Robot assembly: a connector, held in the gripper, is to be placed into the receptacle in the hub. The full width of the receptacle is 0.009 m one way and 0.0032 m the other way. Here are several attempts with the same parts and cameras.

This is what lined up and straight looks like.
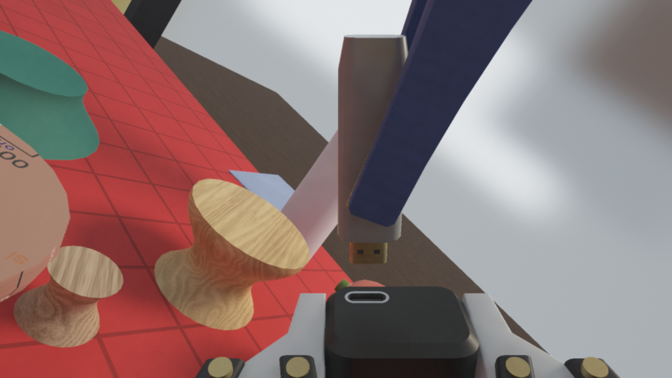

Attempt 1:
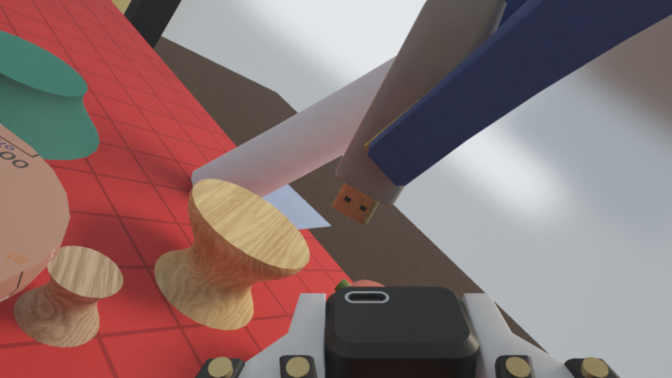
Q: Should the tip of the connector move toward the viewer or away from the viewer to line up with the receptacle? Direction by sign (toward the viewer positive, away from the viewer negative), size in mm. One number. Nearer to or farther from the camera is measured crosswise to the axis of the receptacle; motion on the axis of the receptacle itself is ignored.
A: -3.4
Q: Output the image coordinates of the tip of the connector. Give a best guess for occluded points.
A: (349, 214)
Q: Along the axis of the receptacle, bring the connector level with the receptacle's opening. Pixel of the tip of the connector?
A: (347, 305)
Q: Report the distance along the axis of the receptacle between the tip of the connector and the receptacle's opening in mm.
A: 22.7 mm

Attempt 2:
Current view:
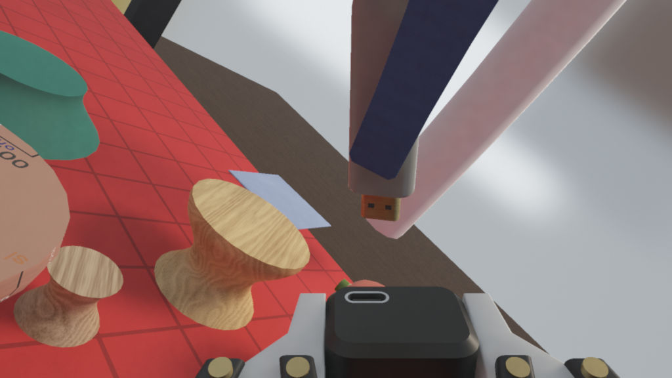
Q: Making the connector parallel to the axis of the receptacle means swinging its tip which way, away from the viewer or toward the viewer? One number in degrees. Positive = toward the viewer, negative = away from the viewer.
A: 3
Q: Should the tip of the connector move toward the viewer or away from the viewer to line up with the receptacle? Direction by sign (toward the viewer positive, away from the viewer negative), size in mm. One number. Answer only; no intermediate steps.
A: 0.0
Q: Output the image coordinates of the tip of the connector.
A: (379, 217)
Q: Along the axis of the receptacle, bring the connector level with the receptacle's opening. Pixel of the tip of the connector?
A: (376, 297)
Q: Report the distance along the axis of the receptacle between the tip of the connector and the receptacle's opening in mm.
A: 20.7 mm

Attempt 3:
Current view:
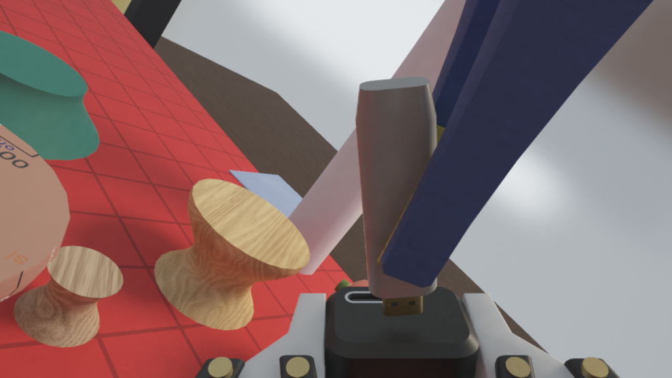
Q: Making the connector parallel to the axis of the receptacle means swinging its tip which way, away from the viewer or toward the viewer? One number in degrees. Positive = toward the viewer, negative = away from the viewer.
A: 4
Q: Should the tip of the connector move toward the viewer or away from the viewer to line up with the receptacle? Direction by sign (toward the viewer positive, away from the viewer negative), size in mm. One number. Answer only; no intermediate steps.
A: -9.2
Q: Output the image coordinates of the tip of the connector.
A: (402, 312)
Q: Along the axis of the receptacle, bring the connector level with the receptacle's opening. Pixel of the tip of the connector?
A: (402, 325)
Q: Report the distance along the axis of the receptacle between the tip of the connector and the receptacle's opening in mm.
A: 3.3 mm

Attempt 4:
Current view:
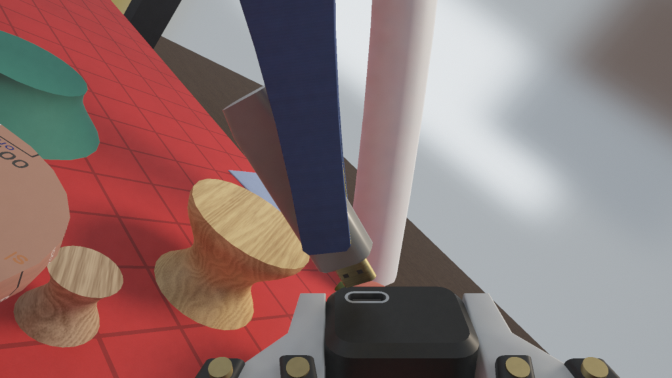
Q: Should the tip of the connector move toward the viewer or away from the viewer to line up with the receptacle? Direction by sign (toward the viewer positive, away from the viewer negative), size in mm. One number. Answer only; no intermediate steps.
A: 0.3
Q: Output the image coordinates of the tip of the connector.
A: (360, 281)
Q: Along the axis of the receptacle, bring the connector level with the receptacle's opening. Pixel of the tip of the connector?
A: (360, 296)
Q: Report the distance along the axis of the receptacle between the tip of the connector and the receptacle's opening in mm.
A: 4.1 mm

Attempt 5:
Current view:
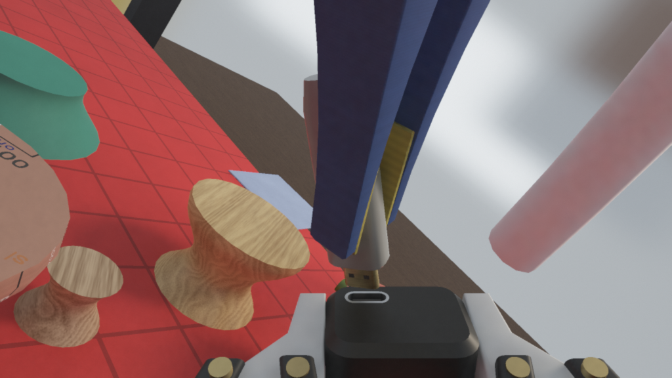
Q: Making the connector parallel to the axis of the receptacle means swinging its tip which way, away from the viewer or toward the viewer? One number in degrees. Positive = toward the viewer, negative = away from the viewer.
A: 1
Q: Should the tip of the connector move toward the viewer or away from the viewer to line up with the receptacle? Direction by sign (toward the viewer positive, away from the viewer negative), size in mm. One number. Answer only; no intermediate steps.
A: 0.8
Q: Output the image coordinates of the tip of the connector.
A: (362, 285)
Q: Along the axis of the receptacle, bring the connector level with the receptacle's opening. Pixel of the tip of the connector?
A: (362, 295)
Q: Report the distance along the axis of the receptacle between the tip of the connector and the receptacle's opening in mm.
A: 2.7 mm

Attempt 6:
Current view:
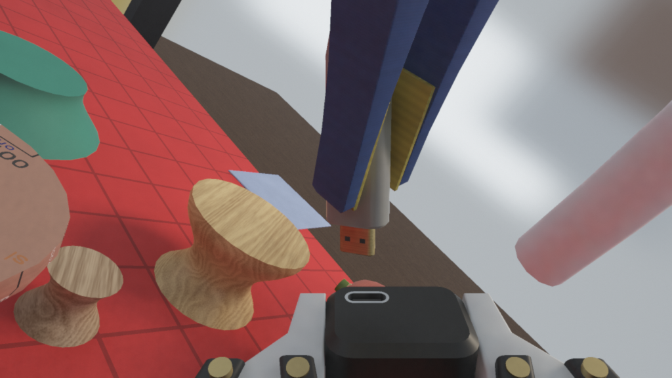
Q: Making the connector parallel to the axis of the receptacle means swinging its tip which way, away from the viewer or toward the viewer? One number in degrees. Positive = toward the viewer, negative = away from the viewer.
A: -11
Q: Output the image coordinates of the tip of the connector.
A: (357, 252)
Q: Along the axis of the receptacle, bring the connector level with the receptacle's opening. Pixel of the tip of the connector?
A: (356, 297)
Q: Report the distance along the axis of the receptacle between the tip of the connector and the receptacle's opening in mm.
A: 11.9 mm

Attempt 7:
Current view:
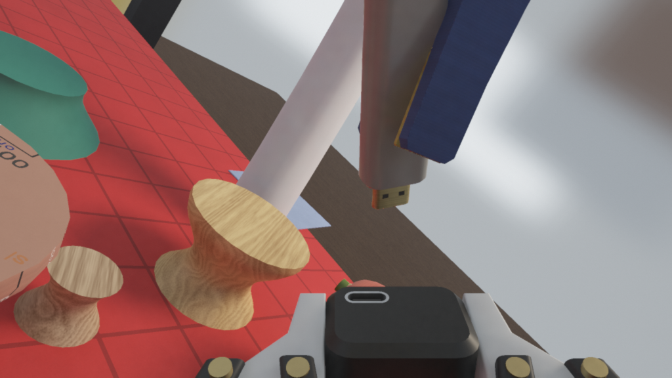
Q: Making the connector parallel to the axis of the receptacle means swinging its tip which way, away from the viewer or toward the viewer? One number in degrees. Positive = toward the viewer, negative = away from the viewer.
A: 12
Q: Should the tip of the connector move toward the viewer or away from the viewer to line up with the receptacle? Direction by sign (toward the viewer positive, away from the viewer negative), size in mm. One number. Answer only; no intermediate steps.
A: 0.7
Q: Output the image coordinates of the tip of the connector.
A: (390, 204)
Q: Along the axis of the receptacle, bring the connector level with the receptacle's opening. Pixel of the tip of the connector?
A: (385, 296)
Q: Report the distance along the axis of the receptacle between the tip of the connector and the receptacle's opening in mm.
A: 23.6 mm
